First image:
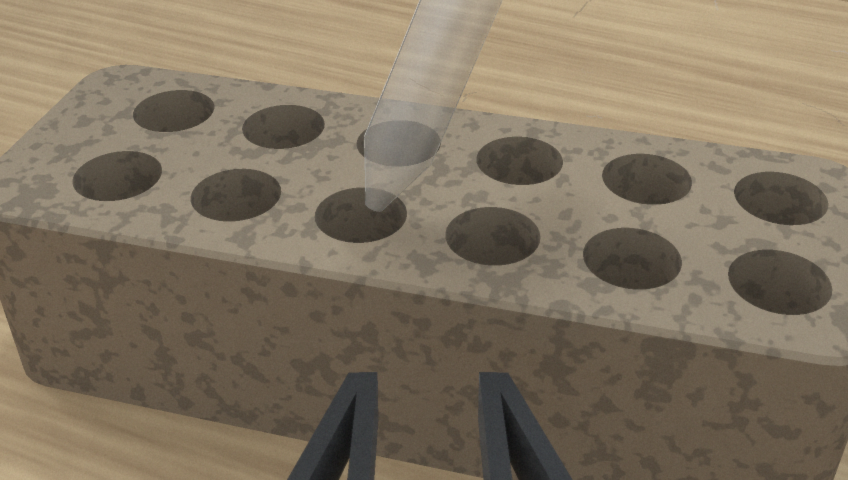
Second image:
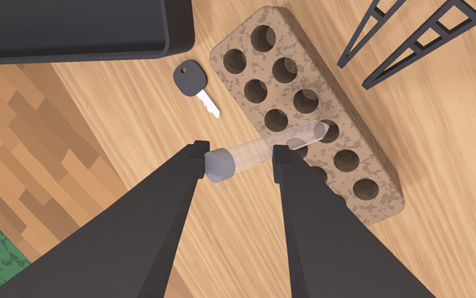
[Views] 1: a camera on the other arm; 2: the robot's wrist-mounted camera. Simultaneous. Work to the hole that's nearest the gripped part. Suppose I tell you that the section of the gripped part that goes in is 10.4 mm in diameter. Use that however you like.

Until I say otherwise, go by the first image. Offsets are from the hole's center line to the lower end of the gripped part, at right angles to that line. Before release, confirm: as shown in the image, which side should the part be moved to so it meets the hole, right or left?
Left

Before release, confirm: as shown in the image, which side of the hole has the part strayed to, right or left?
Right

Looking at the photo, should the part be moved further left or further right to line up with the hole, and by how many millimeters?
Further left, 1.9 mm

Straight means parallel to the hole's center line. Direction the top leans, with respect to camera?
Away from the camera.

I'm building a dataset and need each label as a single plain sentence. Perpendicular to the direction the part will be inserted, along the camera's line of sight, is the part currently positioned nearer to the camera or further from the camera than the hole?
It is positioned nearer to the camera.

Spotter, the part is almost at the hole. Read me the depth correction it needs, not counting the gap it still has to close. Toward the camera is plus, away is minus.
-3.6 mm

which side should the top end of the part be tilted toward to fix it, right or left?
left

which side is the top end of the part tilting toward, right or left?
right
